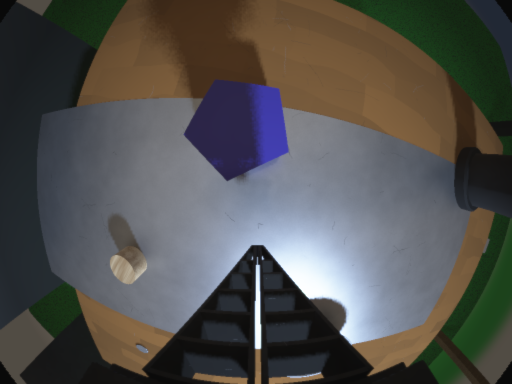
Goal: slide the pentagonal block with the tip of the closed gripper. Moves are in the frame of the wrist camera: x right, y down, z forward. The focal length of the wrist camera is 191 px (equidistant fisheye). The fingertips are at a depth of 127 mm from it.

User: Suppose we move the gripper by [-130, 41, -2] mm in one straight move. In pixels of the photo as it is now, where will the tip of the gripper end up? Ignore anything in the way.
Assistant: [113, 280]

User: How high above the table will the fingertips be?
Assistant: 41 mm

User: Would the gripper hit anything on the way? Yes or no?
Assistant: No
